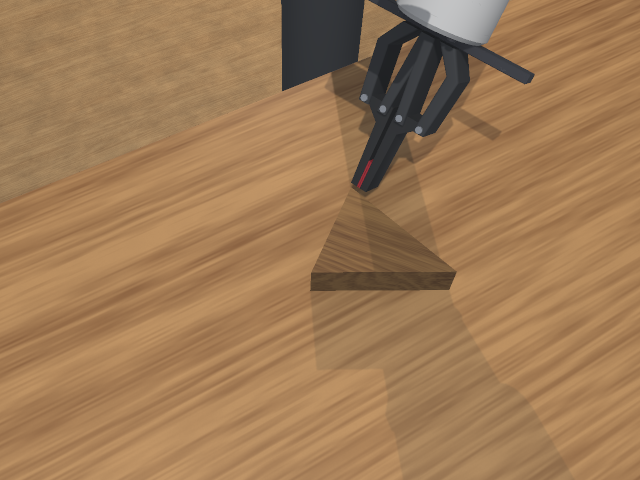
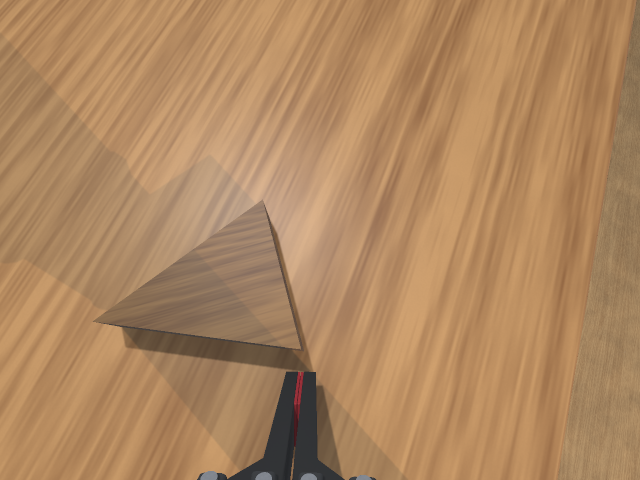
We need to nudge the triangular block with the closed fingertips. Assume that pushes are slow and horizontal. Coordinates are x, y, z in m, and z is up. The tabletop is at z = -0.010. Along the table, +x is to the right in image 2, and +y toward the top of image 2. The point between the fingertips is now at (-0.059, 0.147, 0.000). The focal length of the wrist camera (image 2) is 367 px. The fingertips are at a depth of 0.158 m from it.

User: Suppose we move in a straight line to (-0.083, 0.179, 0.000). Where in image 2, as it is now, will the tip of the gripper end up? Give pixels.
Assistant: (248, 316)

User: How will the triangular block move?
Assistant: It slides, and turns counterclockwise by about 15° (seen from above).
